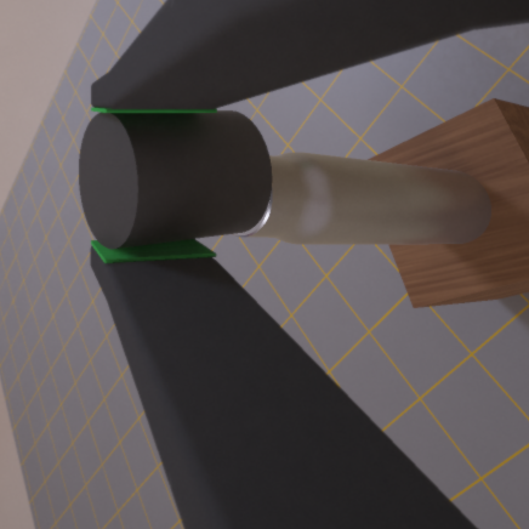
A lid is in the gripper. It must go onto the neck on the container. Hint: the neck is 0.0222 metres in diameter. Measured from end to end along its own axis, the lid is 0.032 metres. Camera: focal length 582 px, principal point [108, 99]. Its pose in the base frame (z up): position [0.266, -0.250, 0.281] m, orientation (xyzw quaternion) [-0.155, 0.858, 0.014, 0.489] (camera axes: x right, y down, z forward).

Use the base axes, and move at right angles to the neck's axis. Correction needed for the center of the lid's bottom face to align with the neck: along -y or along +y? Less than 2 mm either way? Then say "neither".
+y
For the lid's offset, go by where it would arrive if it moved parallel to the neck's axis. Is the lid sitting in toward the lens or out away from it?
in
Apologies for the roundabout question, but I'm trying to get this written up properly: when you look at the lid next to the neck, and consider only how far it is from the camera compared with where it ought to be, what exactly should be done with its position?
Move it farther from the camera
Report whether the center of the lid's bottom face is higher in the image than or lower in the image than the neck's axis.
Higher
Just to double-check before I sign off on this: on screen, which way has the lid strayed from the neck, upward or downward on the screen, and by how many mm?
Upward, 6 mm
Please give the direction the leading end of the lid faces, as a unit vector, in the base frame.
[-0.06, -0.15, -0.99]
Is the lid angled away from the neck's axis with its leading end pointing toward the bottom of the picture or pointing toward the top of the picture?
Up
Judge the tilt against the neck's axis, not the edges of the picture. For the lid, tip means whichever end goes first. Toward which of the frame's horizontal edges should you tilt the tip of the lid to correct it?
Toward the bottom edge
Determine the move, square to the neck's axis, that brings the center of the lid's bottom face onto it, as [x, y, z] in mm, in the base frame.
[11.9, 10.3, 0.0]
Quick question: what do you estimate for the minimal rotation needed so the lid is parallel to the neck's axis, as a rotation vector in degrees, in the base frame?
[9, -3, 0]
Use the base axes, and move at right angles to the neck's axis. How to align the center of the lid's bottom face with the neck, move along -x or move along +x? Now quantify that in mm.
12 mm +x
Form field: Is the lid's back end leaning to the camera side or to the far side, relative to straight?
The back end leans 6° to the far side.
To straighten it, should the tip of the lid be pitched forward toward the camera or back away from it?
The tip should be pitched back away from the camera.
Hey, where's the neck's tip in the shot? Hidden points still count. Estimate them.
[239, 194]
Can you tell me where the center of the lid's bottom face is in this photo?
[231, 171]
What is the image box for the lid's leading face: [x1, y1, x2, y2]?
[196, 110, 272, 232]
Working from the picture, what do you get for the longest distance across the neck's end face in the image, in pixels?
81
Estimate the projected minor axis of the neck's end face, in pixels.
58
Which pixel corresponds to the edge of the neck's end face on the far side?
[211, 191]
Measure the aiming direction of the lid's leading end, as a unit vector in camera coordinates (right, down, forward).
[0.90, 0.00, 0.44]
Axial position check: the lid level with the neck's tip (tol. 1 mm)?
No
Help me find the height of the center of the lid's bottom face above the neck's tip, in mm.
17
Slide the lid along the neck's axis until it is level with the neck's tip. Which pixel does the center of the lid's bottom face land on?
[283, 175]
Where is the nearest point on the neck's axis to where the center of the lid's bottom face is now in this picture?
[188, 191]
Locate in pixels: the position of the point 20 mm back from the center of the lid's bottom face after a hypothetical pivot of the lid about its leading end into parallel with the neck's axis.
[161, 165]
